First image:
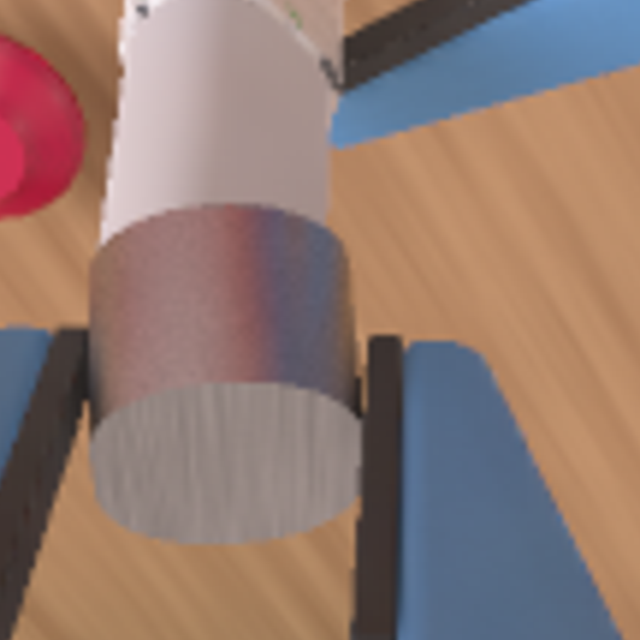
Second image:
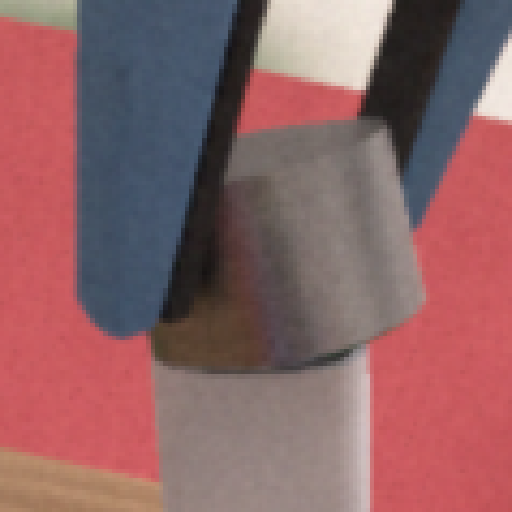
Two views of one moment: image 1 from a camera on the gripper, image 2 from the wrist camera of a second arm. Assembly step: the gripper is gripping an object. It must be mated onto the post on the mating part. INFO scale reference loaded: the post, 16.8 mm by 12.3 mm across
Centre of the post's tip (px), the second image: (259, 344)

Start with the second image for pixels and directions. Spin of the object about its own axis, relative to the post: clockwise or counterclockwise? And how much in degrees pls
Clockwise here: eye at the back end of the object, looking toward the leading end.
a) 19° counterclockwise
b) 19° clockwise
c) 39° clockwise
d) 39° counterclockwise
c

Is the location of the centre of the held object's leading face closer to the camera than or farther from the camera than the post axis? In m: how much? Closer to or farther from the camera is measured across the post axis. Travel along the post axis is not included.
0.0037 m closer

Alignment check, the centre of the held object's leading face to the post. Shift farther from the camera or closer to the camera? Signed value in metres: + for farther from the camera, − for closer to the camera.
0.0037
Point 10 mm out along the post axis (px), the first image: (199, 421)
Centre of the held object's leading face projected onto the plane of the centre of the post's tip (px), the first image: (223, 266)

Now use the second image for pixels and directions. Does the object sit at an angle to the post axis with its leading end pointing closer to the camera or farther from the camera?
Closer

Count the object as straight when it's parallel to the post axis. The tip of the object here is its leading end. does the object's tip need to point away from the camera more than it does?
yes
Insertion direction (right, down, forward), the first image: [0.01, -0.69, 0.72]
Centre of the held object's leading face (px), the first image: (221, 294)
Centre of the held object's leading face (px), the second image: (288, 327)
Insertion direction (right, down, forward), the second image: [0.00, 0.87, 0.50]
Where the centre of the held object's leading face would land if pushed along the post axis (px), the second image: (289, 360)

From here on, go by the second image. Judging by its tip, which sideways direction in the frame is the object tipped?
Right

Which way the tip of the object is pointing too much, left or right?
It points too much to the right.
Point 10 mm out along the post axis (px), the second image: (253, 215)
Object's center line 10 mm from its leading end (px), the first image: (227, 428)
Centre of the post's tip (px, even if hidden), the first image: (209, 309)
